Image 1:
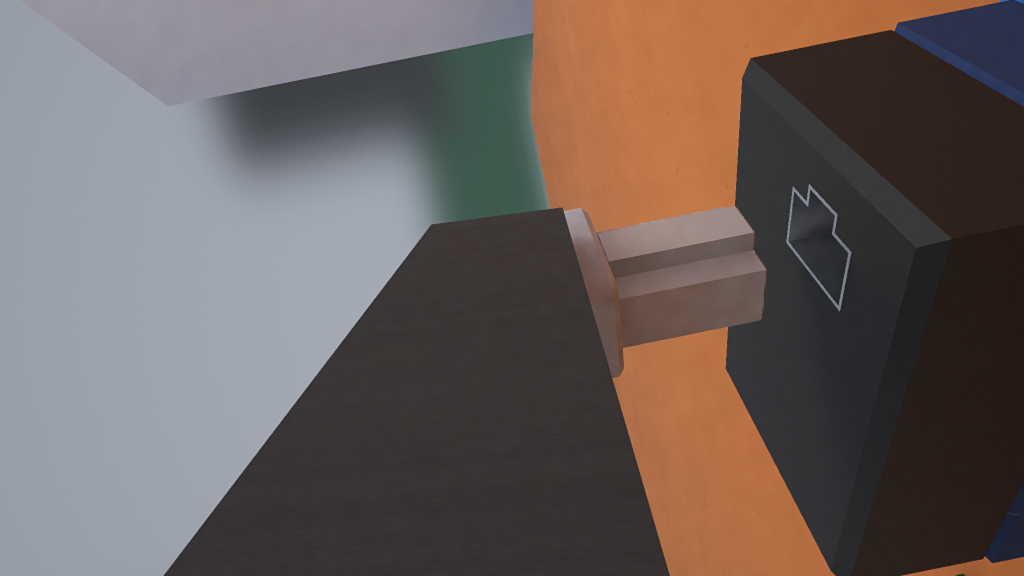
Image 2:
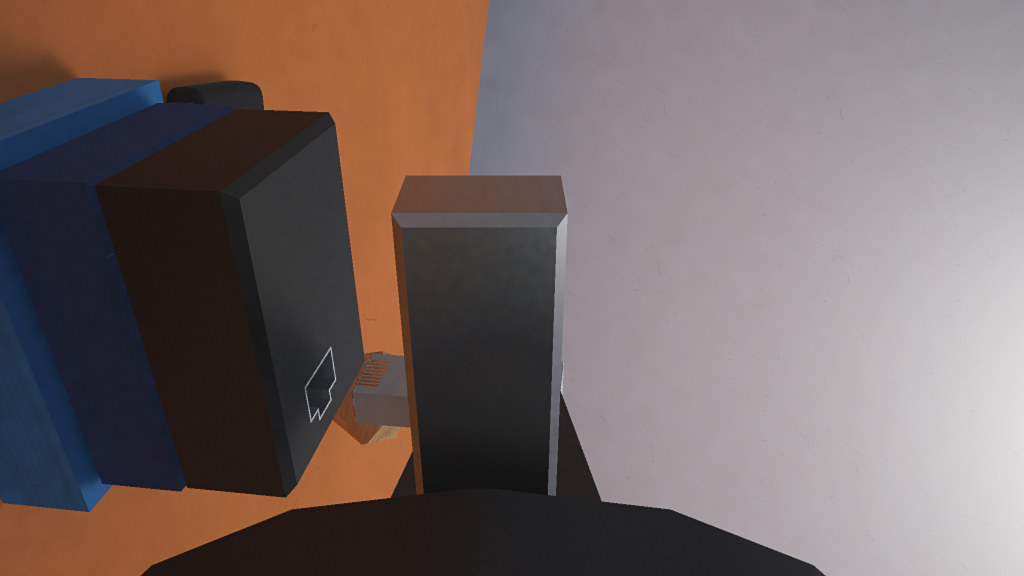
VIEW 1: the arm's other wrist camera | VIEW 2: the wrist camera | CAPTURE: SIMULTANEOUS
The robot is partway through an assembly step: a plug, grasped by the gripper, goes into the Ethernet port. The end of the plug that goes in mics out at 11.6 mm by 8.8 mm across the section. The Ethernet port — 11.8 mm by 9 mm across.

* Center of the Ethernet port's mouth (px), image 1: [816, 246]
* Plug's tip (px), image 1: [743, 261]
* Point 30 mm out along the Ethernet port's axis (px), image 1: [538, 302]
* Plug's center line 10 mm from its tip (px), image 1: [651, 279]
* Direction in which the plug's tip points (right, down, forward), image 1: [0.98, -0.20, 0.00]
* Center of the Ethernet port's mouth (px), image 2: [321, 383]
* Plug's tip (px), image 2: [363, 387]
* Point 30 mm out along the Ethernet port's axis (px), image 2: [486, 396]
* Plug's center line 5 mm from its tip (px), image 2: [391, 389]
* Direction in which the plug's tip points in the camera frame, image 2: [-0.99, -0.06, 0.11]
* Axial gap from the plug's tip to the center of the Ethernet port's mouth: 8 mm
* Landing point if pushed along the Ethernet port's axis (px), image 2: [320, 383]
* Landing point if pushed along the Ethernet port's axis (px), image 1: [816, 246]
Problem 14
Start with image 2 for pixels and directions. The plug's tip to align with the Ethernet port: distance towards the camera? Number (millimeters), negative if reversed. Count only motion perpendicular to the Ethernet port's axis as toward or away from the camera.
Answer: 0
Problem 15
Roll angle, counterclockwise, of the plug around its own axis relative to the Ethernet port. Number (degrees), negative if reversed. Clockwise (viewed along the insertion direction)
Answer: 0.0
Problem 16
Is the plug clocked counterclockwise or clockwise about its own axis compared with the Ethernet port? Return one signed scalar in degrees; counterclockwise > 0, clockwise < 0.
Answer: 0.0
